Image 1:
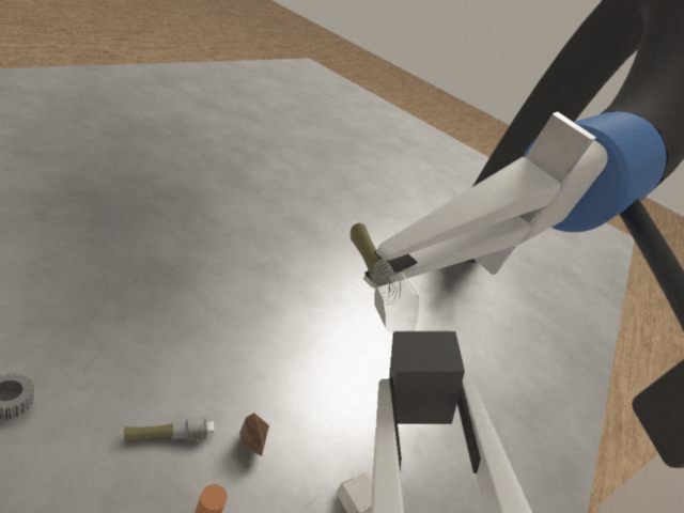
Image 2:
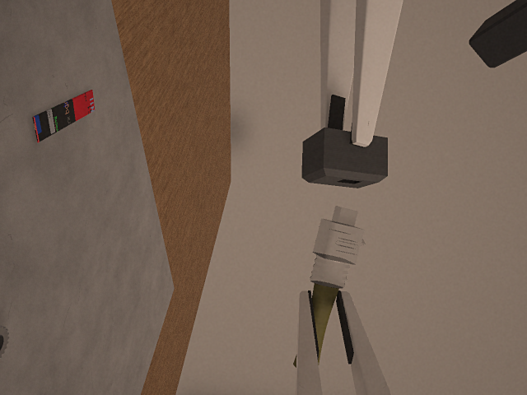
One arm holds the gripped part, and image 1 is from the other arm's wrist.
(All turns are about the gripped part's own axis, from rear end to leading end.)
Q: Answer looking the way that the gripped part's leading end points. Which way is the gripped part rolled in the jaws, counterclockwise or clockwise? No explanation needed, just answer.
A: clockwise
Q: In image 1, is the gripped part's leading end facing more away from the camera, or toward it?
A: toward
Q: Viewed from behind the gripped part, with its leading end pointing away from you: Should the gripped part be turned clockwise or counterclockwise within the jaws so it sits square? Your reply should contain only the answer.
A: counterclockwise
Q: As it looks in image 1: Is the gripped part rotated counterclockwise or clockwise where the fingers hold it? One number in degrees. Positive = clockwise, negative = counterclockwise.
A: -17
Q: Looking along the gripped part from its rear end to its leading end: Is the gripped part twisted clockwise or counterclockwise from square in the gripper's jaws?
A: clockwise
